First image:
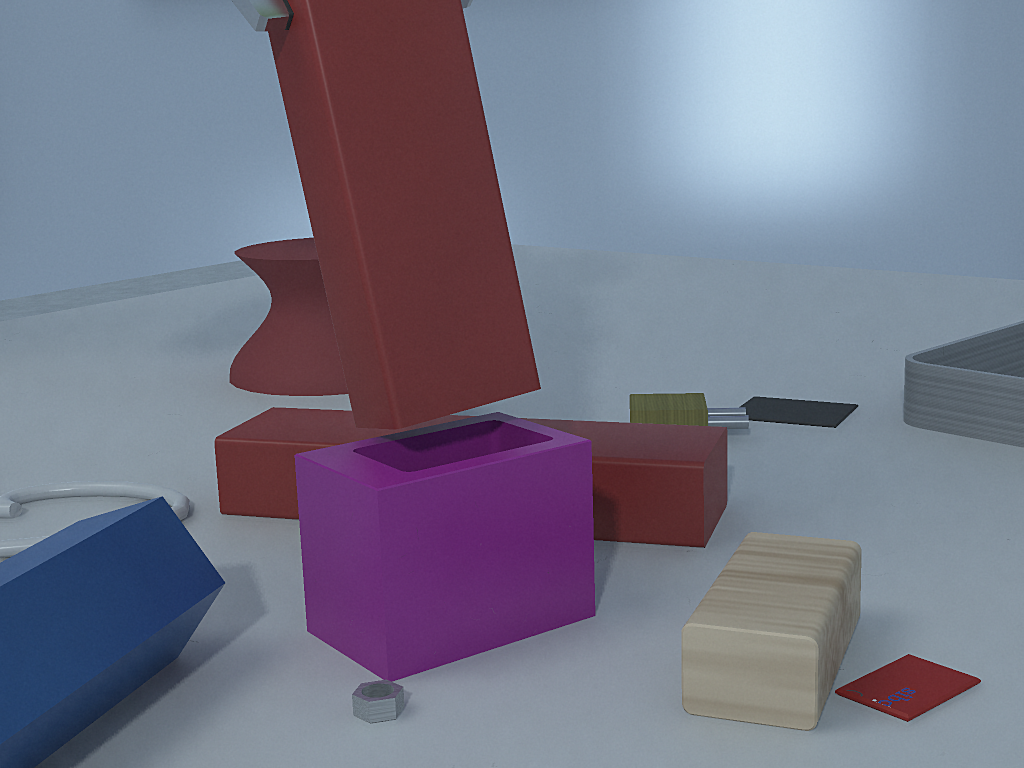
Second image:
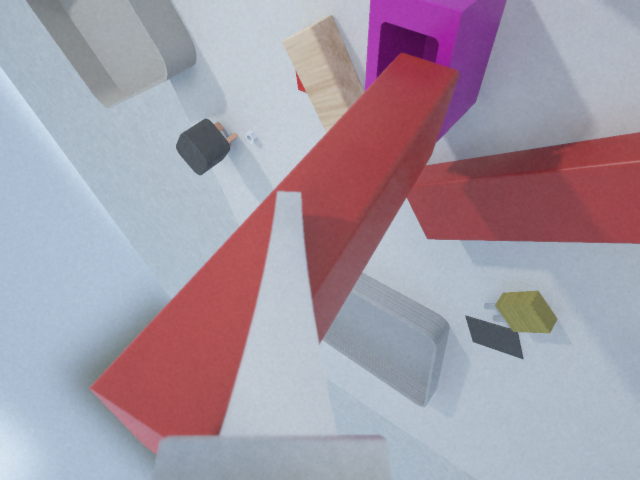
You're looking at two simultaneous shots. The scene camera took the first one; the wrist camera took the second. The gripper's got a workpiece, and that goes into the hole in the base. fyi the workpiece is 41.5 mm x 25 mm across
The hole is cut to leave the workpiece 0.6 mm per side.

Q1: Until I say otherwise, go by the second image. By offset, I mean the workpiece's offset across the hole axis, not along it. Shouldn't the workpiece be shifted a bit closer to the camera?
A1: No

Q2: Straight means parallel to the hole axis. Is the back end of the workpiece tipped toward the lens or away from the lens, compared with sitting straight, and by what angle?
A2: Toward the lens, 10°

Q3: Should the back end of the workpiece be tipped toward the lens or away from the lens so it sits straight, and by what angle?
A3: Away from the lens, 10°

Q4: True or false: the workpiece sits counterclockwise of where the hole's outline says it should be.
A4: False.

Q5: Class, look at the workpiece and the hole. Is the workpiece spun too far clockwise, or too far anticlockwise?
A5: clockwise
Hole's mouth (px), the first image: [453, 444]
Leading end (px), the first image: [448, 407]
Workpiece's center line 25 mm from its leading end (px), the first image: [427, 309]
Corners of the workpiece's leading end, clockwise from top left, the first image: [353, 427], [493, 388], [544, 388], [397, 429]
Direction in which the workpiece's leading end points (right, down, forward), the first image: [0.20, 0.97, 0.11]
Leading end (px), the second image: [415, 109]
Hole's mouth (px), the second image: [402, 80]
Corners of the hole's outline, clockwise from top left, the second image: [381, 20], [440, 39], [421, 133], [373, 112]
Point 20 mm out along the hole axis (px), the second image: [375, 102]
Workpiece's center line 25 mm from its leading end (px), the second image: [393, 139]
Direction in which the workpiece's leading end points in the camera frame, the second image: [0.47, -0.65, 0.59]
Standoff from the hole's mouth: 6.0 mm
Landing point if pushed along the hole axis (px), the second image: [423, 102]
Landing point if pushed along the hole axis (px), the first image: [449, 431]
